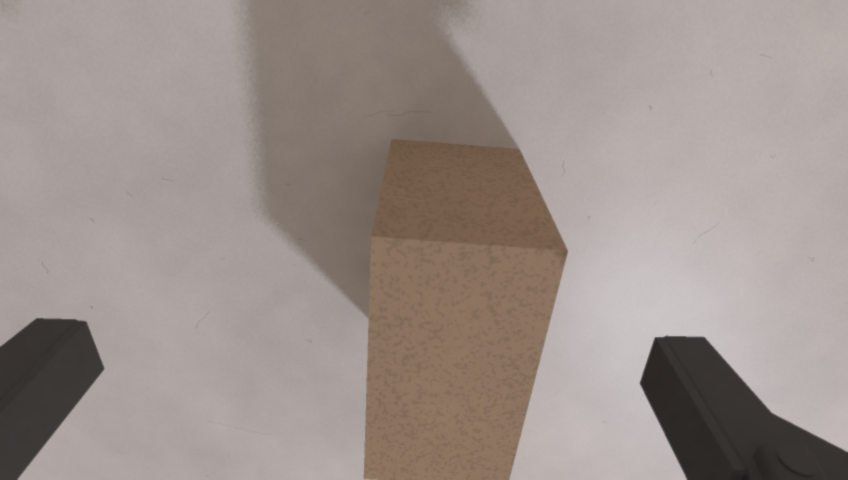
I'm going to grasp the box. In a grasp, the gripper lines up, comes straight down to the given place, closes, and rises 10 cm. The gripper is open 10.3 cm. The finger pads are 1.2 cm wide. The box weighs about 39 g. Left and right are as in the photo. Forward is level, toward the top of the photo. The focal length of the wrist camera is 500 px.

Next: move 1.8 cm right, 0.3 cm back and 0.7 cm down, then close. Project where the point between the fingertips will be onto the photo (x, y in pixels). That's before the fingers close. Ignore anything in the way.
[463, 340]

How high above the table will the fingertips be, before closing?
6.1 cm

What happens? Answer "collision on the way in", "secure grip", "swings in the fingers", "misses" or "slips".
misses
